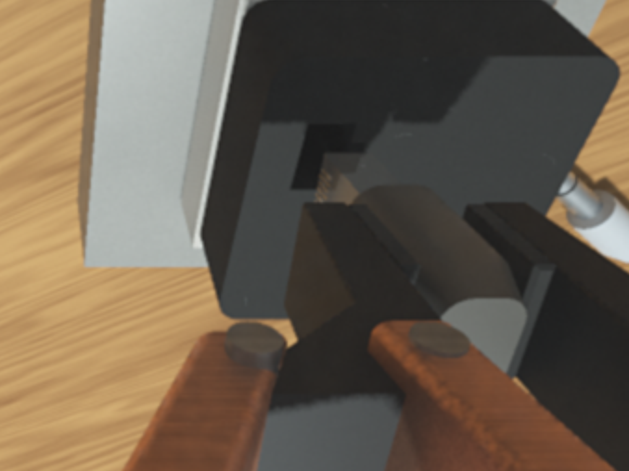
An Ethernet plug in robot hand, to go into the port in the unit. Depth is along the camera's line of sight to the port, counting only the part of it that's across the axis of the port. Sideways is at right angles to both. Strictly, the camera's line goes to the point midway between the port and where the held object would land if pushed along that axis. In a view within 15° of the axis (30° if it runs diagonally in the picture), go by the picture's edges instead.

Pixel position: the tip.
[339, 189]

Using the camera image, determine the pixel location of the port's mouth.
[322, 158]

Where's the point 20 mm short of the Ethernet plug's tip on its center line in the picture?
[398, 262]

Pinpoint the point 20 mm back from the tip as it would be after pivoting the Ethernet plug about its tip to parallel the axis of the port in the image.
[387, 285]

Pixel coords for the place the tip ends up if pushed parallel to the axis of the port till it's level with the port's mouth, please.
[323, 158]

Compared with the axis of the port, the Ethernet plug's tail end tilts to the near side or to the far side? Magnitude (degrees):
near side, 8 degrees

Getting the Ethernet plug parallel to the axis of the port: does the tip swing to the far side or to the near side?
near side

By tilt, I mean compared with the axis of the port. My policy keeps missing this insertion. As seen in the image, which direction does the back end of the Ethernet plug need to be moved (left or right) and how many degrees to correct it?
Left, 7 degrees
